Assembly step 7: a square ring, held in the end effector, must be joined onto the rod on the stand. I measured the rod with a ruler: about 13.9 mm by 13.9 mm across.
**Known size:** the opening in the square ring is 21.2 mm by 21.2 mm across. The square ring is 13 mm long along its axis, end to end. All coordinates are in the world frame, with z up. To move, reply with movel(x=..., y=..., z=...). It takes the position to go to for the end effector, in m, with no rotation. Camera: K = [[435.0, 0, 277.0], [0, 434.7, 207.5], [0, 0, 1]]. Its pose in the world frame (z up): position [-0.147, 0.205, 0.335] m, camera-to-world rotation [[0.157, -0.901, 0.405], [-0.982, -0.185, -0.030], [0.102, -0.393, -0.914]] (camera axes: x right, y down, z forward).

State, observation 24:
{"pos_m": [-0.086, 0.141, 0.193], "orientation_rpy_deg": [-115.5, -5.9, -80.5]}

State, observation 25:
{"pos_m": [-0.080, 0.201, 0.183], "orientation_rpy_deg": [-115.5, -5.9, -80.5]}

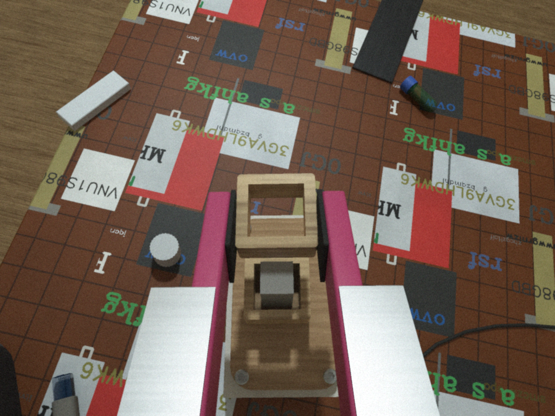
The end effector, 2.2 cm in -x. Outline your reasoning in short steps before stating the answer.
Now at [-0.080, 0.201, 0.183]
Move by [-0.022, 0.000, 0.000]
x: -0.080 - 0.022 = -0.102
y: 0.201 + 0.000 = 0.201
z: 0.183 + 0.000 = 0.183
Answer: movel(x=-0.102, y=0.201, z=0.183)
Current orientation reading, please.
[-115.5, -5.9, -80.5]
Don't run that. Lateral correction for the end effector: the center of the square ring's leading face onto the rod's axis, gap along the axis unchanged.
movel(x=-0.098, y=0.198, z=0.183)
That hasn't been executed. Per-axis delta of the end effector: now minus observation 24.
[0.006, 0.060, -0.010]
